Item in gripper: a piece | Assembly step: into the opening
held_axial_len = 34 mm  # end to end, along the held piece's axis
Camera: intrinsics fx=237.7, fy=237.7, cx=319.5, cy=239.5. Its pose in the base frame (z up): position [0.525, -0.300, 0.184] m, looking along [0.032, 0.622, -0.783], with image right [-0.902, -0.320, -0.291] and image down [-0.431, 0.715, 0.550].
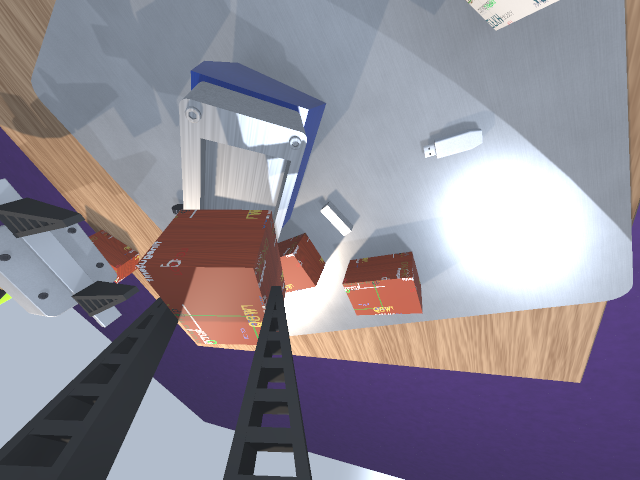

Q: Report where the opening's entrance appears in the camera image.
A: [241, 201]
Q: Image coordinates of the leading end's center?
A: [241, 255]
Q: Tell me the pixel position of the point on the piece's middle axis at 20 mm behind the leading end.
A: [230, 286]
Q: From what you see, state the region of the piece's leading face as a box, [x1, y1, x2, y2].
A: [181, 209, 286, 289]
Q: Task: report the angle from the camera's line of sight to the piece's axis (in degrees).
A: 49°
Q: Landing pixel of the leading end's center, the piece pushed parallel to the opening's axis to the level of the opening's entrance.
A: [245, 225]
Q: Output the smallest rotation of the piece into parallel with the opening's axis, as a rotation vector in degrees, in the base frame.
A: [1, -10, 1]
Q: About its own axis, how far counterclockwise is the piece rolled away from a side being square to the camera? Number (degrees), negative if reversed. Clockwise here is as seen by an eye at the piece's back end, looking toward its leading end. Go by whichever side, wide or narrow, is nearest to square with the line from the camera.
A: 27
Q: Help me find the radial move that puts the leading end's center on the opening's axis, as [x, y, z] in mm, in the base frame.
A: [3.7, -16.9, 1.8]
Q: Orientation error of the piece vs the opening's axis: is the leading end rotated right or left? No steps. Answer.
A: right
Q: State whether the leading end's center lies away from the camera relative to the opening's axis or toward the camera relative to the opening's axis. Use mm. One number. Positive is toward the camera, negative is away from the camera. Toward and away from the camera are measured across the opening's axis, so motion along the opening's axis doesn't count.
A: -16.9
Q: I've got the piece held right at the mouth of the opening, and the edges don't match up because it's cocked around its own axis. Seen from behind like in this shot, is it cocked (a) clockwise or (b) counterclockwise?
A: b
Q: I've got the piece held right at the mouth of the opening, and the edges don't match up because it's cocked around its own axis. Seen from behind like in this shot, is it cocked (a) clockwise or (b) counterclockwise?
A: b
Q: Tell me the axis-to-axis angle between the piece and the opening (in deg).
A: 10°
